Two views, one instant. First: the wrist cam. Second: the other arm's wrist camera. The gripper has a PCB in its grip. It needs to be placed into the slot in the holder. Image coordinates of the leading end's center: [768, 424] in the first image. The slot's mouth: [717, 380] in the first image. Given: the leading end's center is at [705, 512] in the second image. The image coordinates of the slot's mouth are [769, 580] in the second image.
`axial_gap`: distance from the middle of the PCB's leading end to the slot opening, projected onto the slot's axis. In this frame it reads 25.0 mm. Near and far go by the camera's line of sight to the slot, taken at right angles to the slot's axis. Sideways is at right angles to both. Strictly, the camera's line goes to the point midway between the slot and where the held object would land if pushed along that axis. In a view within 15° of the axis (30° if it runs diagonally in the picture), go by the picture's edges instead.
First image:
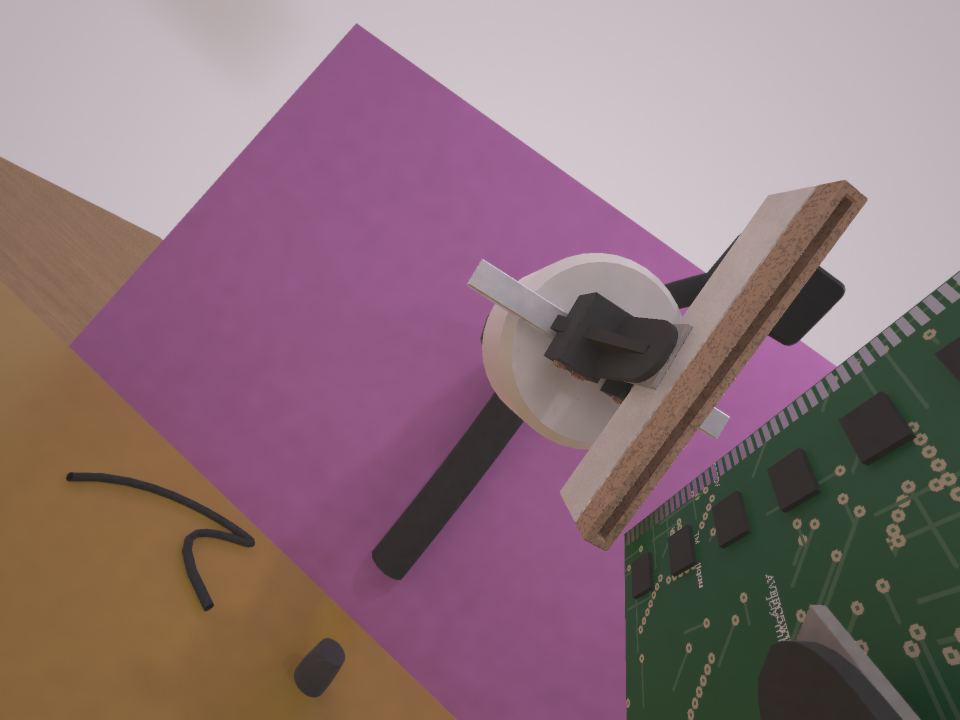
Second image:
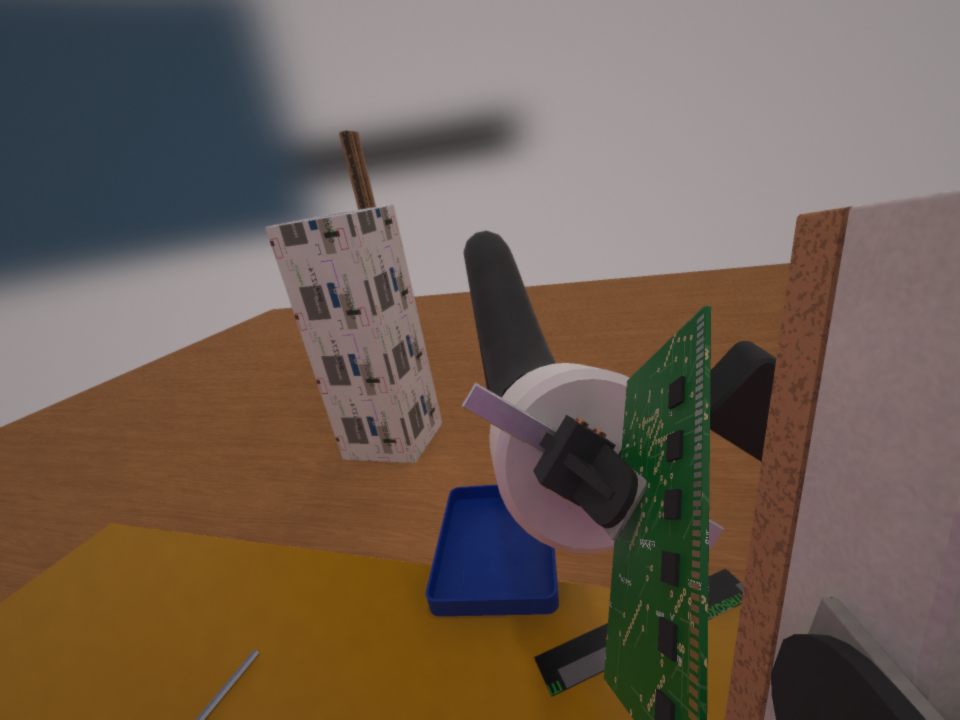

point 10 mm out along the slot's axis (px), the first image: [745, 392]
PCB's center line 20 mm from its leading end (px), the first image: [803, 522]
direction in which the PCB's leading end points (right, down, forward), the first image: [0.24, -0.62, 0.75]
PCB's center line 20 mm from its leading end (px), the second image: [667, 512]
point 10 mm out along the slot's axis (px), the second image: [728, 538]
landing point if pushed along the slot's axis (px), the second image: [795, 604]
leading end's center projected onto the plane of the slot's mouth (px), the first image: [691, 385]

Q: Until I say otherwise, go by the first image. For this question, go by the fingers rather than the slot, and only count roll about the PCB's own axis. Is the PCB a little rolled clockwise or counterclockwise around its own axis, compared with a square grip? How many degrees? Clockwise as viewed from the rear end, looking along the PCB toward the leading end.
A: 17.4° clockwise

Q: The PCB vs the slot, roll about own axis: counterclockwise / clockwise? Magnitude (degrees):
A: 11.3° counterclockwise

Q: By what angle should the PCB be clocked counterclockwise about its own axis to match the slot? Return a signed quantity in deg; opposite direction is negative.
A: -11.3

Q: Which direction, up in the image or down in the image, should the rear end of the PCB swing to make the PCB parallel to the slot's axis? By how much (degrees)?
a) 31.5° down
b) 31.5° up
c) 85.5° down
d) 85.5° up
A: b

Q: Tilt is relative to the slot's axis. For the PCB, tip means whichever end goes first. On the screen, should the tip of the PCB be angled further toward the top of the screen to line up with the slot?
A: No

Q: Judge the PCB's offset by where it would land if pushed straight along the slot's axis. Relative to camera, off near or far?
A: Near

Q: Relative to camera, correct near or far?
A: Far

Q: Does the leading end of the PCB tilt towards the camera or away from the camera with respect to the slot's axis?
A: away

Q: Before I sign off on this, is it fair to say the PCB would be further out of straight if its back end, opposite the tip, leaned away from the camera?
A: No
